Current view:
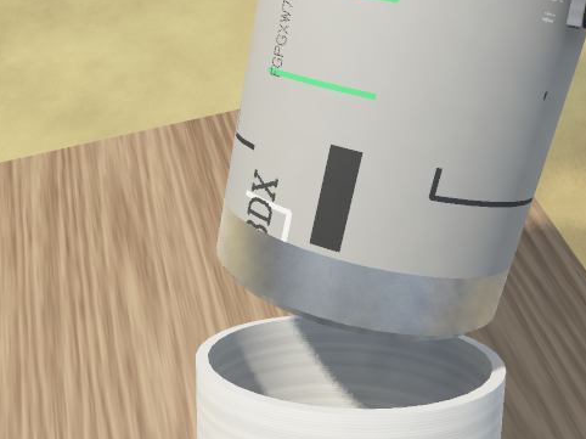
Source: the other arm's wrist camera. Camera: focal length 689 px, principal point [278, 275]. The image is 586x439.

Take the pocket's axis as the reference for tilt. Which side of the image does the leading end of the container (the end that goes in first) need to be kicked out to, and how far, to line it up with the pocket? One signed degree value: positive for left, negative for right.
-11.1°
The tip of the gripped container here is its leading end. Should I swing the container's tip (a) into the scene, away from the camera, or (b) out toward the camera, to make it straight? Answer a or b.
b
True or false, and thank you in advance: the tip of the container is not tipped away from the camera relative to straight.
False
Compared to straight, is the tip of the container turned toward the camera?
No
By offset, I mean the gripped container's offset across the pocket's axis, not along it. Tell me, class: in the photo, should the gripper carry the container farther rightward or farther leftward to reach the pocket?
It should carry it farther leftward.
